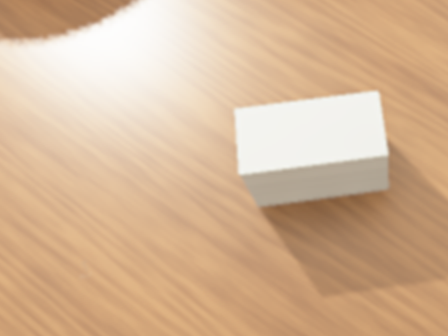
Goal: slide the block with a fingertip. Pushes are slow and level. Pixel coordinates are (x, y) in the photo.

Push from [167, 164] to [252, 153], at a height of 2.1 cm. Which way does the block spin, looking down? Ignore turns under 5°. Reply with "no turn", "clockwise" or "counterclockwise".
no turn
